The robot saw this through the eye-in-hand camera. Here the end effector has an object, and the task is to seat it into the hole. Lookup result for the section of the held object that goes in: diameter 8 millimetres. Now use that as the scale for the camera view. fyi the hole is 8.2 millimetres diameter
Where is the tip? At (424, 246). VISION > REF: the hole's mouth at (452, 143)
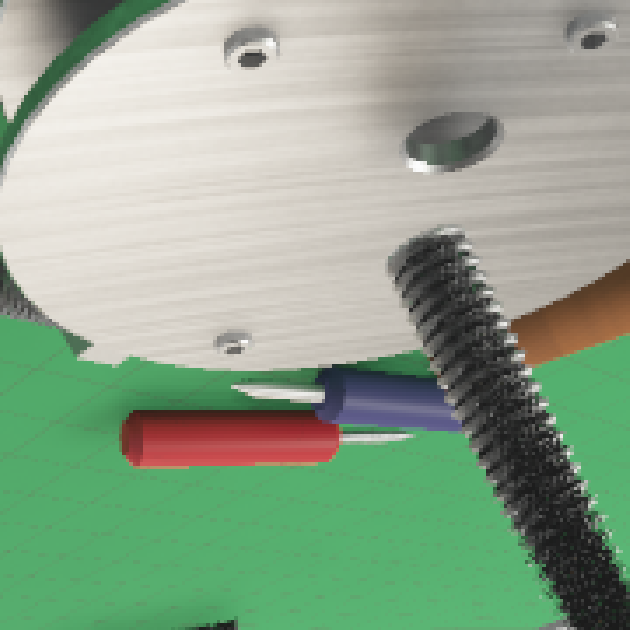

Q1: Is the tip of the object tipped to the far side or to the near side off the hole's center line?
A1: Near side
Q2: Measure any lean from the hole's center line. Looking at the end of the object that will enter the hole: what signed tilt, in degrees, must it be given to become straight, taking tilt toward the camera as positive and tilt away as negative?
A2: -9°
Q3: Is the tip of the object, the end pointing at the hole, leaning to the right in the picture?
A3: No
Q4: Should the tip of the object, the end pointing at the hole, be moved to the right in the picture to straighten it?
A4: Yes
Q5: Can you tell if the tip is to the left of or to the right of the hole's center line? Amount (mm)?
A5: Left, 4.4 mm
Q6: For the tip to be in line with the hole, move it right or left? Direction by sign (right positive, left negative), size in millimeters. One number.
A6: 4.4
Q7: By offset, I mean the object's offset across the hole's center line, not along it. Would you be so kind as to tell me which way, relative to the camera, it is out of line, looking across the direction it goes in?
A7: Away from the camera
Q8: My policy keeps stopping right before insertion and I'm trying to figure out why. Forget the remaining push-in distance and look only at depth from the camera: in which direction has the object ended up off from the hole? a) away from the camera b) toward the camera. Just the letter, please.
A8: a
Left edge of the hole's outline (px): (406, 154)
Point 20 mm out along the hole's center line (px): (504, 351)
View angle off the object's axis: 71°
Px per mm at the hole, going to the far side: 6.1
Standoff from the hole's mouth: 7.5 mm
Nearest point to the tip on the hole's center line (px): (470, 216)
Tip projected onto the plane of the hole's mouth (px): (408, 173)
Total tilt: 14°
